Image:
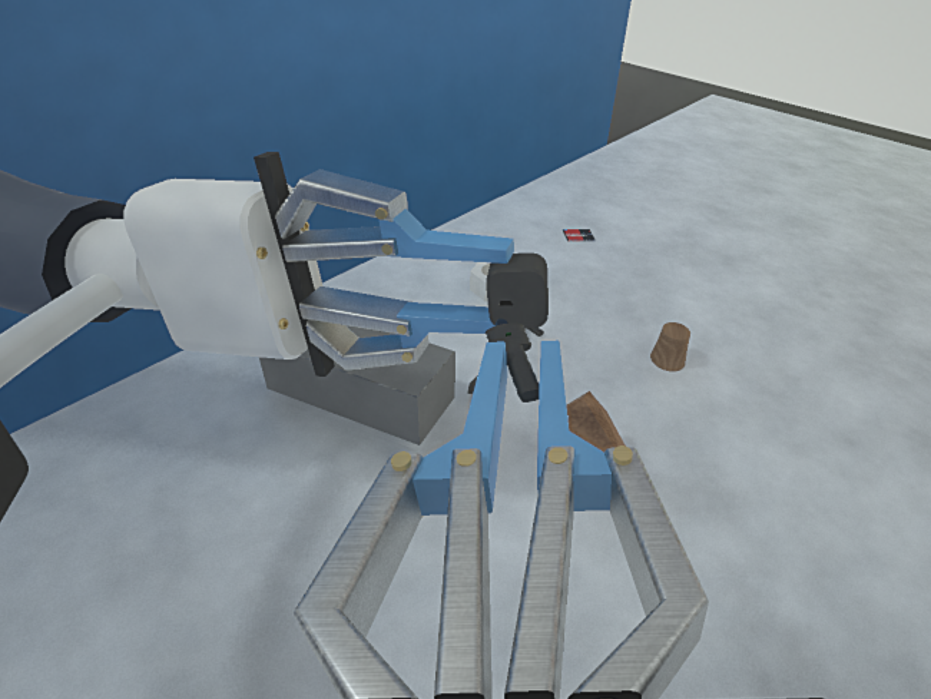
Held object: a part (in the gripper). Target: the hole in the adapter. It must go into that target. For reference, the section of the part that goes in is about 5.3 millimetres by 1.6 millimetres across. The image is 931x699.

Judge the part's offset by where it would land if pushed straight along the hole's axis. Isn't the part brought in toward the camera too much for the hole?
Yes
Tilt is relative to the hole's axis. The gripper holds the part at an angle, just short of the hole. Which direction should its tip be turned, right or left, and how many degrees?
Right, 17 degrees
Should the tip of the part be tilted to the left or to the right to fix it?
The tip should be tilted to the right.
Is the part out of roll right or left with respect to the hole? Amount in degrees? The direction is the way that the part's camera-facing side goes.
Hard to tell from this view: somewhere between 14° left and 16° right. I'd look again from closer, or from another side.
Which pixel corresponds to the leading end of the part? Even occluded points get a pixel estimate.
(500, 319)
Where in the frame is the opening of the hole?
(505, 303)
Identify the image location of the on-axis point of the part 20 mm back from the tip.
(512, 350)
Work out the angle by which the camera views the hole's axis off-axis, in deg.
30
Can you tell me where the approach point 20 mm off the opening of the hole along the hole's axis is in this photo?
(501, 329)
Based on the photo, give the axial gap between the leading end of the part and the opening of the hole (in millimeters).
26
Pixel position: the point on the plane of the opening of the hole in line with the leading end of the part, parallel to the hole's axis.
(506, 285)
